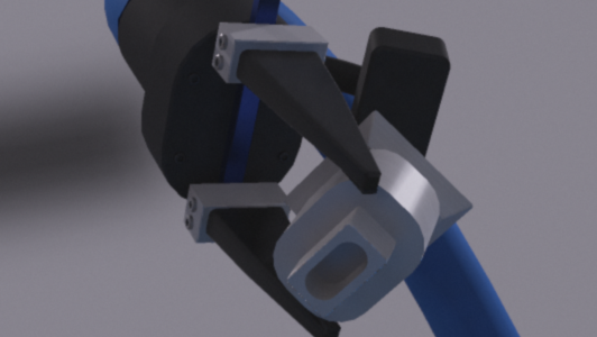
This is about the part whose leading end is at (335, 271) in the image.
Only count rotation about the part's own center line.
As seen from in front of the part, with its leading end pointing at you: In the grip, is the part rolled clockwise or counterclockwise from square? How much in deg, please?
Clockwise, 29°
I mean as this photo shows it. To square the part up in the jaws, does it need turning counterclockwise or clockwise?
Counterclockwise
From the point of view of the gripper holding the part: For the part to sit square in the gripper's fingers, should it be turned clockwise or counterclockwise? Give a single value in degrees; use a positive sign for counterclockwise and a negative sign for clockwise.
-29
